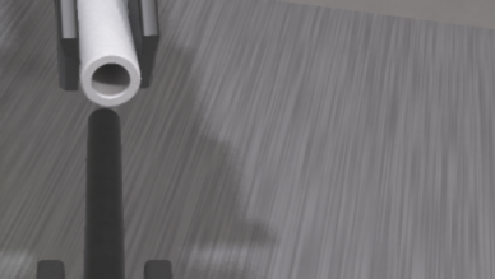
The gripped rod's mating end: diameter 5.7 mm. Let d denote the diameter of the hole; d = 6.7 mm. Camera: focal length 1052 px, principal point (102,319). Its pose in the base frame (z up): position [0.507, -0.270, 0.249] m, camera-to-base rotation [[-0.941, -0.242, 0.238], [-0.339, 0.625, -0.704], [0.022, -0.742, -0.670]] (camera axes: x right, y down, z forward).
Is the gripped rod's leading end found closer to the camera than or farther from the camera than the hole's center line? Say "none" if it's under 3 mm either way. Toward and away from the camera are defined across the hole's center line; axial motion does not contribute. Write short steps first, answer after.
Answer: Tip at (104,121), hole at (110,80)
Gap along the axis ≈ 4.8 mm
Pushed straight in, it lands at (102,107)
Its miss has a component of 24.5 px farther from the camera
Scale that way ≈ 5.18 px/mm
Offset = 24.5 / 5.18 = 4.7 mm
Answer: farther

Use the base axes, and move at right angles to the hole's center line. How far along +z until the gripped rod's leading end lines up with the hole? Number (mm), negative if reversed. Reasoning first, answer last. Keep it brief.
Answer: Move right ≈ 2.2 mm, along [-0.90, -0.40, 0.16]
Move farther from the camera ≈ -4.7 mm, along [-0.15, -0.06, -0.99]
z: 2.2 × 0.16 + -4.7 × -0.99 = 5.0 mm
Answer: 5.0

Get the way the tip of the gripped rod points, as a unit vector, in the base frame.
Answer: [0.33, -0.94, -0.10]

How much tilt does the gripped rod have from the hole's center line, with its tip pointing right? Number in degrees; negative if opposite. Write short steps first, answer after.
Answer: Tip at (104,121)
30 mm back along its center line: (104,211)
If it were straight, that would be at (119,226)
The difference has a component of 12.7 px left
At about 6.79 px/mm, that's 12.7 / 6.79 = 1.9 mm
Its back end leans asin(1.9 / 30) = 4° that way, so its tip points right
Answer: 4

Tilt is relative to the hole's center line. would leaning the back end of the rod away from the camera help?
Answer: yes

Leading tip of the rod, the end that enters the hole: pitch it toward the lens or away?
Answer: Toward the lens

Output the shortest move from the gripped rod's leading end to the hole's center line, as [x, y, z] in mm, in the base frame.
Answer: [-1.3, -0.6, 5.0]

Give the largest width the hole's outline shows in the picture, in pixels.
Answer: 40 px

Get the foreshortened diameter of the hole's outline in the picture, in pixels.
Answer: 35 px

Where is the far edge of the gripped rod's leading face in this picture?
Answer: (105,132)

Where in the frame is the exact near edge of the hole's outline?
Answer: (108,63)

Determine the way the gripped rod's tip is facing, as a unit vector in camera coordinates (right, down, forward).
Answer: [0.00, -0.59, 0.81]

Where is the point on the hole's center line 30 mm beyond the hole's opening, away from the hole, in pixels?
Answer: (127,180)
